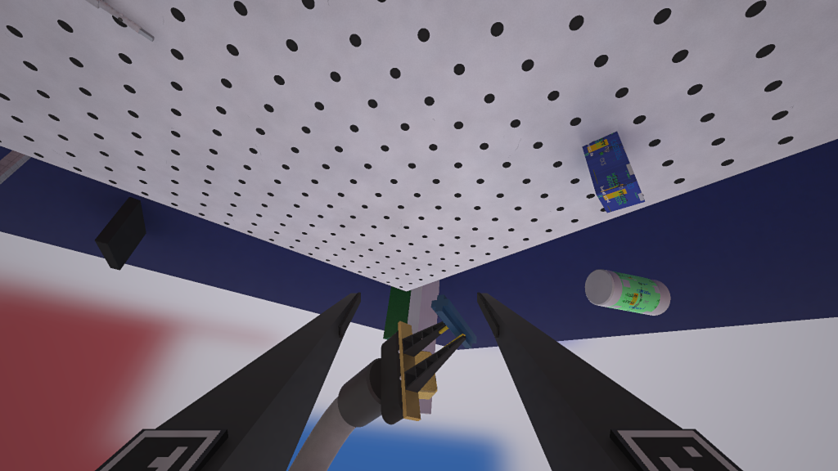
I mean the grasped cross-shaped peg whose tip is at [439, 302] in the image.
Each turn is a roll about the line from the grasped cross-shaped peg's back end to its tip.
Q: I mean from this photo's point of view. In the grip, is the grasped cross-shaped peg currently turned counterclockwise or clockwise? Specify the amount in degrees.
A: Clockwise, 18 degrees
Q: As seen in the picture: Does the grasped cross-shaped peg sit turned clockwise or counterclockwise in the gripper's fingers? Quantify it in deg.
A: Clockwise, 18 degrees
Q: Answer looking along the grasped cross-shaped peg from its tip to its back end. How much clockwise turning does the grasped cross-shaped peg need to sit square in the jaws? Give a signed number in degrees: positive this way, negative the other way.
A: -18
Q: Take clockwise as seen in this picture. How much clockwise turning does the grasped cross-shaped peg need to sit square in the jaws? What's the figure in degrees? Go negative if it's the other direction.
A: -18
